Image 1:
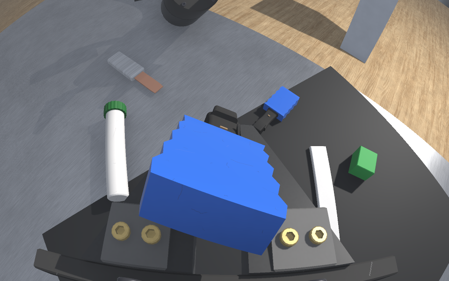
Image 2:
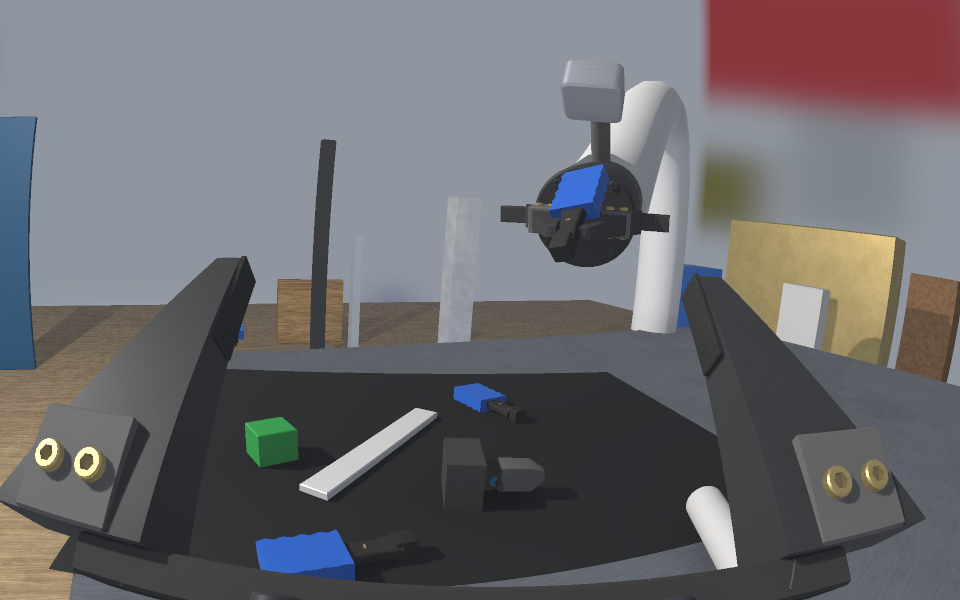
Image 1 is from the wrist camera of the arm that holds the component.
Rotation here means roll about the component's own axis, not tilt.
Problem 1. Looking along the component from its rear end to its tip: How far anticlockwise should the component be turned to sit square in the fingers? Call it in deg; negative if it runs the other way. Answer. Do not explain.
19

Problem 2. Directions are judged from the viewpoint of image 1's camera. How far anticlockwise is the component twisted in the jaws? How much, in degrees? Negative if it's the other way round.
-19
